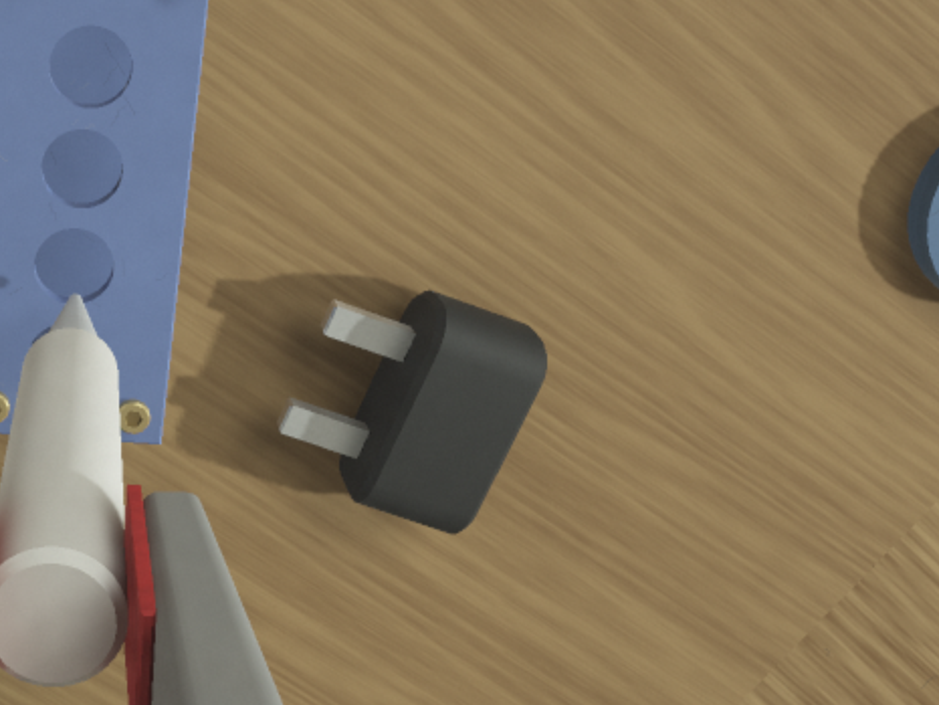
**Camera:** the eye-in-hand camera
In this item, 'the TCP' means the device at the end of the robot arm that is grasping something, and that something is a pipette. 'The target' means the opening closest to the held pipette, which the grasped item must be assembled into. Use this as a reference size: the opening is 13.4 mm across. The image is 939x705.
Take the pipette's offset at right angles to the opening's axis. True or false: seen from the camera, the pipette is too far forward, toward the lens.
False
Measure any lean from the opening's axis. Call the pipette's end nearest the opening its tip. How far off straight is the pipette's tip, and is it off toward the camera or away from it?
5°, away from the camera
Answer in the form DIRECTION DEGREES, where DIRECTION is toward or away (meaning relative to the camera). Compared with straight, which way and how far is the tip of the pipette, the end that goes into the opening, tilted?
away 5
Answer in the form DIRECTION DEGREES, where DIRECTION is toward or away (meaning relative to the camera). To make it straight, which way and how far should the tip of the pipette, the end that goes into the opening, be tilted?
toward 5
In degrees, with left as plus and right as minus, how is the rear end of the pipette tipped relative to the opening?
+2°
